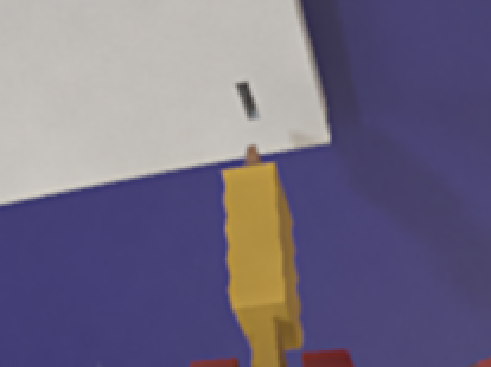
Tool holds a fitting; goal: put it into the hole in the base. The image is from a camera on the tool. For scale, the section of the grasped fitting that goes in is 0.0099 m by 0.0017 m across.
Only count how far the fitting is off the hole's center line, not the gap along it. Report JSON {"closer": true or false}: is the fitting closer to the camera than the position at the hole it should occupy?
{"closer": false}
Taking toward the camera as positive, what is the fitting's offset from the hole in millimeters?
-3.1 mm
